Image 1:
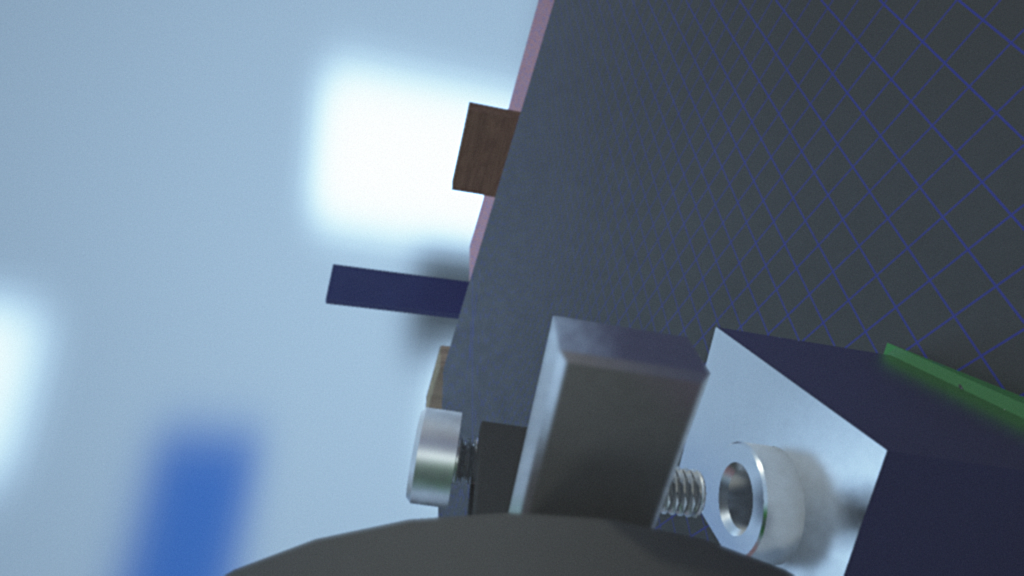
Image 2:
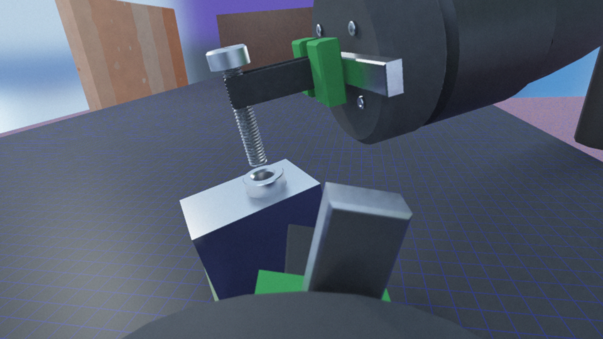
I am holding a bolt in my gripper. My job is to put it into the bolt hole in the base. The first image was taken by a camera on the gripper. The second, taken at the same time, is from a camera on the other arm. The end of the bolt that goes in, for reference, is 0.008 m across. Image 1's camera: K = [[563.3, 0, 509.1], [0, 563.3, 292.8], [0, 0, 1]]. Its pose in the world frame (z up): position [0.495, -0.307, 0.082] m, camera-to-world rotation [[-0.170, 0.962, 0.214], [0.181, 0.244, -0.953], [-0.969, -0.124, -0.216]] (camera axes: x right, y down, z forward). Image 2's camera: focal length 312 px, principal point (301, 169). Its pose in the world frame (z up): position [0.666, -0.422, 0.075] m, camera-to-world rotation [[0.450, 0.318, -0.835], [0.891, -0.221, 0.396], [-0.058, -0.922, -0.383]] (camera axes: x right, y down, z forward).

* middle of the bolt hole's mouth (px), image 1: (734, 498)
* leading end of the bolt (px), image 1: (696, 493)
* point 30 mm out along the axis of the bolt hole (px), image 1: (560, 473)
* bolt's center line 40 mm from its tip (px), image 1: (462, 460)
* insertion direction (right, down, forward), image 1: [0.98, 0.16, 0.07]
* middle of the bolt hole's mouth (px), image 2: (263, 174)
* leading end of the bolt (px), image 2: (258, 162)
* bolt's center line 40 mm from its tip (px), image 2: (231, 69)
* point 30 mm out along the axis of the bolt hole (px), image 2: (244, 110)
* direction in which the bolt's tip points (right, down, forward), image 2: [0.19, 0.88, 0.44]
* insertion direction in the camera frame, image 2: [0.19, 0.88, 0.44]
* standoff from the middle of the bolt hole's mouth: 0.63 cm
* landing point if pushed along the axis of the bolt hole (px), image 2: (262, 175)
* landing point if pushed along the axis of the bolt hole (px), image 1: (732, 498)
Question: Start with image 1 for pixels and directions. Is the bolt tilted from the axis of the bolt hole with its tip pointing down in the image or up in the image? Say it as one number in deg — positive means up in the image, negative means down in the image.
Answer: 0.0
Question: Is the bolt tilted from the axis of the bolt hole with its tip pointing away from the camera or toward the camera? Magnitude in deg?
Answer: 0.0 degrees
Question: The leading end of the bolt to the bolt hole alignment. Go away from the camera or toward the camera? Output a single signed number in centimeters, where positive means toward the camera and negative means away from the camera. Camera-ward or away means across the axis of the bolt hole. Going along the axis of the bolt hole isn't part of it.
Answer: 0.08
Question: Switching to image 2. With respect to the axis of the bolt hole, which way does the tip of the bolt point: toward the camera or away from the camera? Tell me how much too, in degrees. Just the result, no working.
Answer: 0.0 degrees
